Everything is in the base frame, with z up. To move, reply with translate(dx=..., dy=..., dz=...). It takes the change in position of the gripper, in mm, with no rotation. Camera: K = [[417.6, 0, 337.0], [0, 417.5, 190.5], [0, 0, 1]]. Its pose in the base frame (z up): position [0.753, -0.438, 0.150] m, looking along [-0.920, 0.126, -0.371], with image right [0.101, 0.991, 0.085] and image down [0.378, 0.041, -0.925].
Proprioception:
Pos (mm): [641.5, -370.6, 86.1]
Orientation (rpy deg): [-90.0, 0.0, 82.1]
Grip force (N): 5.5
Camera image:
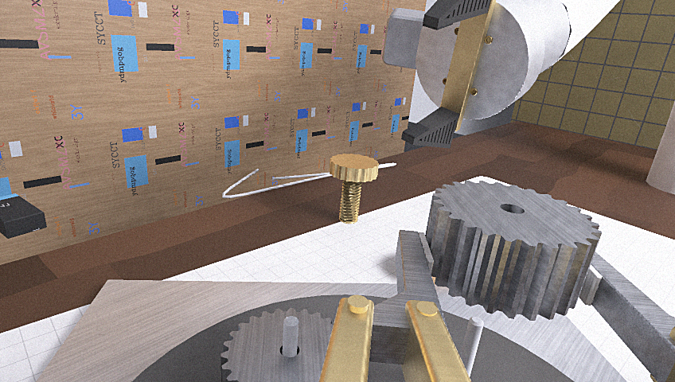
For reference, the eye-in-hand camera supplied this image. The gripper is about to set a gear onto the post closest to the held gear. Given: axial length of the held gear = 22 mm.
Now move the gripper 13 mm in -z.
translate(dx=0.0, dy=0.0, dz=-13.0)
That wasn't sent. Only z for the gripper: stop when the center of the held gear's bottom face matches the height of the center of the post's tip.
translate(dx=0.0, dy=0.0, dz=-25.7)
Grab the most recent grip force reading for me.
5.5 N
